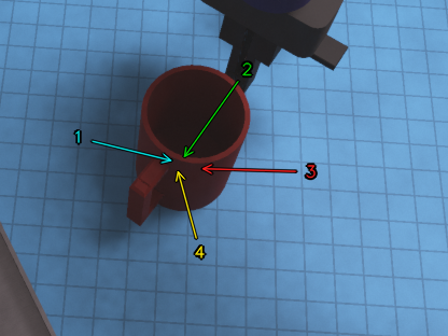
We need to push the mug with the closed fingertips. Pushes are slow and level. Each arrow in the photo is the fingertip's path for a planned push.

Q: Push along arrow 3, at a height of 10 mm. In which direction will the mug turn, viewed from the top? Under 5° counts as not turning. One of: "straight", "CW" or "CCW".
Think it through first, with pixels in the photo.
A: The push goes from (295, 171) to (203, 168).
In the photo, it goes mostly left.
The center of mass is at (182, 151). Projected to the push's height, it's at (178, 168).
The push's line passes through the center of mass.
Pushing left, through the center of mass, slides it with almost no turn.
Answer: straight
